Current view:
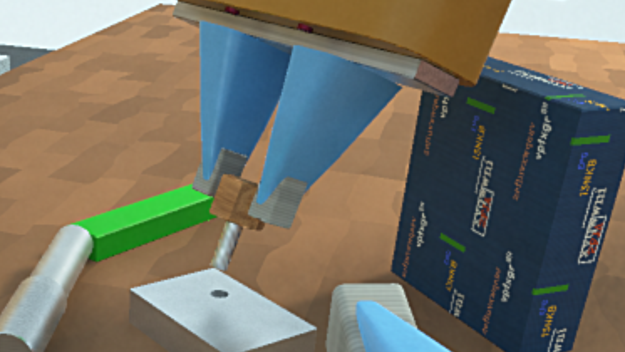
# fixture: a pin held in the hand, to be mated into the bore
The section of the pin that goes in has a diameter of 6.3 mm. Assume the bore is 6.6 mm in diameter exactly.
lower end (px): (218, 267)
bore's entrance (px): (219, 293)
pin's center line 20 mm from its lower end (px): (238, 214)
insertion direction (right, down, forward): [-0.03, 0.87, 0.49]
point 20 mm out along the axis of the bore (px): (223, 242)
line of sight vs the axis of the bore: 64.7 degrees
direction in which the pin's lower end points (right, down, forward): [-0.33, 0.91, 0.26]
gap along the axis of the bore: 10.6 mm
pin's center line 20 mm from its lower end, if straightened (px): (222, 214)
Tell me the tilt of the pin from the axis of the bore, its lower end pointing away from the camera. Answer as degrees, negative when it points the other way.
-14.8
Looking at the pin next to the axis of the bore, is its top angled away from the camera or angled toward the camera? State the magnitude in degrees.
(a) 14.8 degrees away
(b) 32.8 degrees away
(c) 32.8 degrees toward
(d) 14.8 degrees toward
a
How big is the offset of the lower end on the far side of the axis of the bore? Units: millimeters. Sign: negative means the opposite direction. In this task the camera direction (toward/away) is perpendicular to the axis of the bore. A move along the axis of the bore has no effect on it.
-0.8
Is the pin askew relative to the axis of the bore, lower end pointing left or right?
left
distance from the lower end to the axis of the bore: 1.3 mm
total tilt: 21.9 degrees
